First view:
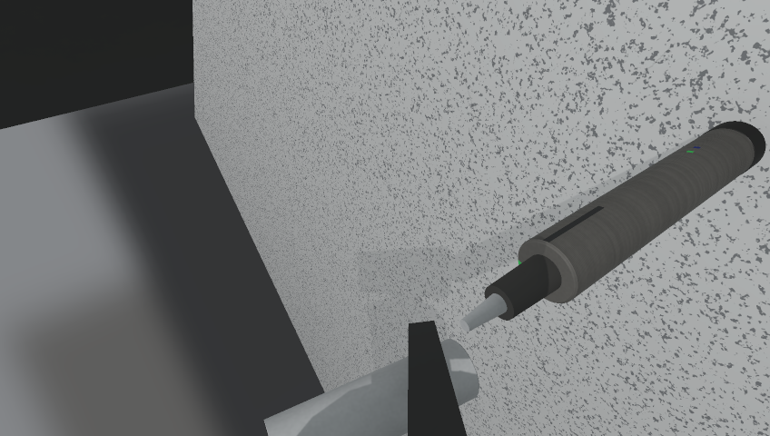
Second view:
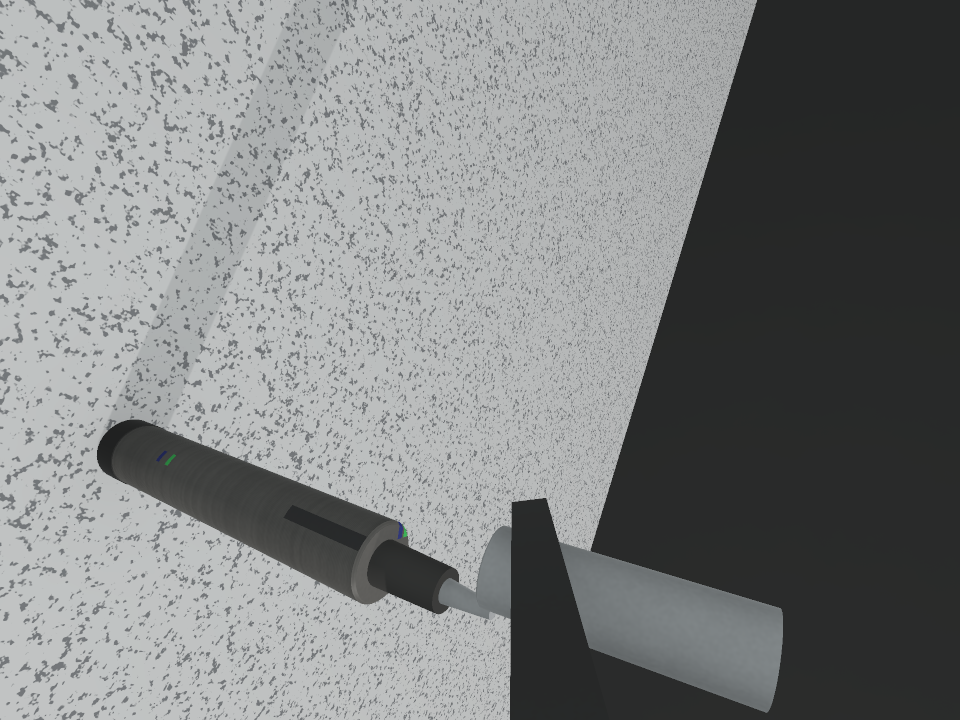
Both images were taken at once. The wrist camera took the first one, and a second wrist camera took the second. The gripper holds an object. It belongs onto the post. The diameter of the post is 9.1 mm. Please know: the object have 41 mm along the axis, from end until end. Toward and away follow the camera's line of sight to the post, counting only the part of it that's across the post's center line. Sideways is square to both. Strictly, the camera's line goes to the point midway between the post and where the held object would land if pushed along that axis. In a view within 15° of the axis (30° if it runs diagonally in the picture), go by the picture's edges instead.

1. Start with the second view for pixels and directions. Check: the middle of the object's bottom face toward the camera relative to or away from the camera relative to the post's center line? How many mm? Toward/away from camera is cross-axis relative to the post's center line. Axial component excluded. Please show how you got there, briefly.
The second view: leading end at (492,565), post at (493,612)
The first view: leading end at (461,367), post at (464,325)
Let g be the gap along the axis, d the offset away from the second view's camera, and s the offset downward in the second view
s ≈ -6.6 mm
In the second view it looks -2.6 mm out along the axis: 0.92 g + 0.4 d + 0.01 s = -2.6
In the first view it looks 6.7 mm across the axis (down is positive): -0.94 d + 0.34 s = 6.7
Solving: g = 1.4 mm, d = -9.5 mm
Answer: Toward, 9.5 mm
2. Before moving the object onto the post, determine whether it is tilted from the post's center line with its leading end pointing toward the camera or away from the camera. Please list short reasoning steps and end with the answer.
If it were straight, the object would be seen about 65° from end-on
It's seen about 73° from end-on
Its tail end leans 73 - 65 = 8° away from the camera, so its leading end points toward the camera
Answer: Toward
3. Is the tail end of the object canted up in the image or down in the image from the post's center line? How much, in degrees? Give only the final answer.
Up, 3°
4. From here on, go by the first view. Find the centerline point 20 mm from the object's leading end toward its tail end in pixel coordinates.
(377,407)
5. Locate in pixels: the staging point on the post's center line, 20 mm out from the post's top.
(383,379)
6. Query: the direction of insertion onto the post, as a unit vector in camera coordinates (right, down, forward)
[0.81, -0.38, 0.44]
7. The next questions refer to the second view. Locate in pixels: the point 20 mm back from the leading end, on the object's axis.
(617,607)
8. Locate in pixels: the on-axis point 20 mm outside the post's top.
(605,662)
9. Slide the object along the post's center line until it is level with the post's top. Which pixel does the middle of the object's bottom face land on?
(485,562)
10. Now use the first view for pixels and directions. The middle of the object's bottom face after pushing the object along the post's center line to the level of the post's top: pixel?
(465,364)
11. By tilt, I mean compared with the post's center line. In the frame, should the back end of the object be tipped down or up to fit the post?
down
